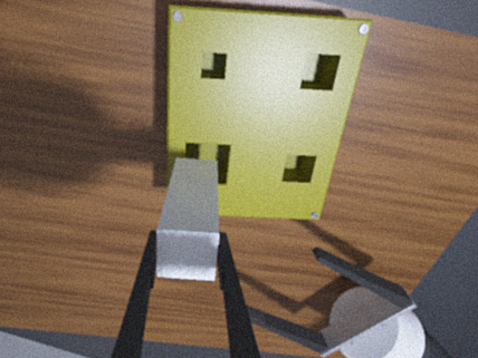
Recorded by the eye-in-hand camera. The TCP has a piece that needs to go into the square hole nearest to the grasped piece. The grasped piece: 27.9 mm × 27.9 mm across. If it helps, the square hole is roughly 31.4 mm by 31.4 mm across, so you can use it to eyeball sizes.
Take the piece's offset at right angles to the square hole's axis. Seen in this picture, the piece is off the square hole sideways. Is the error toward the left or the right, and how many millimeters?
Toward the left, 8 mm
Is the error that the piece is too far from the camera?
Yes
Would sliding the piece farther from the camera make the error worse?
Yes
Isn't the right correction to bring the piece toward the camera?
Yes
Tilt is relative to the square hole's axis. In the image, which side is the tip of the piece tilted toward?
Right
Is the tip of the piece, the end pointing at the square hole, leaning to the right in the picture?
Yes
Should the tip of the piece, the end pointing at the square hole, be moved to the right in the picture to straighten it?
No
